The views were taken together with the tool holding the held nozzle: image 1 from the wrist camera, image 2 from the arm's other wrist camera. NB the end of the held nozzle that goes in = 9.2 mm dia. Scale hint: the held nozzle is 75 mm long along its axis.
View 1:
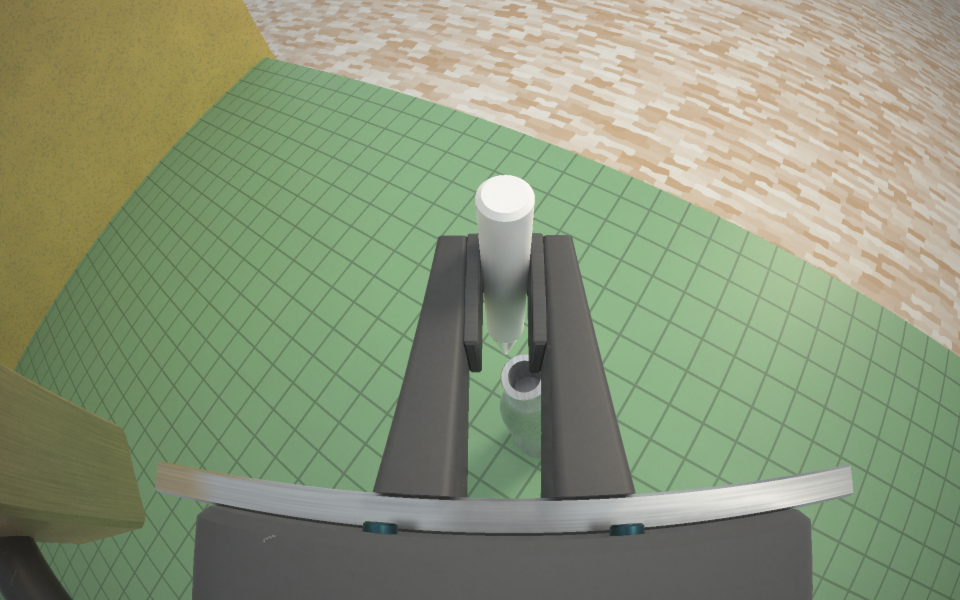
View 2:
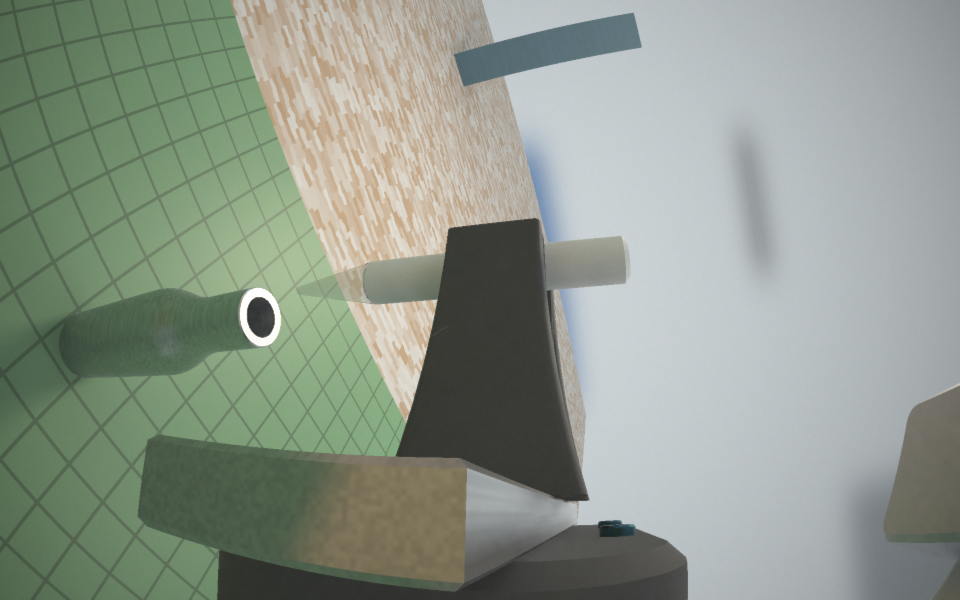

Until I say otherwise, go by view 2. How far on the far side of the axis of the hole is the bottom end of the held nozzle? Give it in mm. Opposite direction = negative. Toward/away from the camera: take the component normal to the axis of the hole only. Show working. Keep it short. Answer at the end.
View 2: leading end at (298, 290), hole at (261, 317)
View 1: leading end at (505, 351), hole at (524, 376)
Let g be the gap along the axis, d the offset away from view 2's camera, and s the offset downward in view 2
s ≈ -4.9 mm
In view 2 it looks 10.1 mm out along the axis: 0.71 g + 0.71 d + 0.02 s = 10.1
In view 1 it looks -3.4 mm across the axis (right is positive): 0.96 d + 0.27 s = -3.4
Solving: g = 16.5 mm, d = -2.2 mm
Answer: -2.2
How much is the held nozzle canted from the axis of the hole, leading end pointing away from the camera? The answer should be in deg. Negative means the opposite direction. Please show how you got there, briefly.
If it were straight, the held nozzle would be seen about 50° from end-on
It's seen about 56° from end-on
Its back end leans 56 - 50 = 6° away from the camera, so its leading end points towards the camera
Answer: -6
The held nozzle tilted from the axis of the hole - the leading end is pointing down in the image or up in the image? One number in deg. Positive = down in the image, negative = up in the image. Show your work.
Leading end at (298, 290)
50 mm back along its center line: (504, 270)
If it were straight, that would be at (497, 255)
The difference has a component of 15.2 px down in the image
At about 4.98 px/mm, that's 15.2 / 4.98 = 3.1 mm
Its back end leans asin(3.1 / 50) = 4° that way, so its leading end points up in the image
Answer: -4
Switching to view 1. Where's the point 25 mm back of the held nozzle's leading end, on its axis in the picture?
(505, 318)
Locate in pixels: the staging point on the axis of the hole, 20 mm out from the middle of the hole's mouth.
(518, 357)
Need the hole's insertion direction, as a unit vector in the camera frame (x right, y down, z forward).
[0.16, 0.44, 0.88]
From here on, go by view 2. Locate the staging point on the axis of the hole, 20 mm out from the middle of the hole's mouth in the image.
(318, 308)
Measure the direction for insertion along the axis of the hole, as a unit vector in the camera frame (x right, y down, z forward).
[-0.94, 0.13, 0.32]
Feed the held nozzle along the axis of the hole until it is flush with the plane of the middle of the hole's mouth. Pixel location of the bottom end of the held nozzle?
(252, 299)
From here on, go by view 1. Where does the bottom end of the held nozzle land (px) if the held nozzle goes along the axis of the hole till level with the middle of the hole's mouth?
(511, 368)
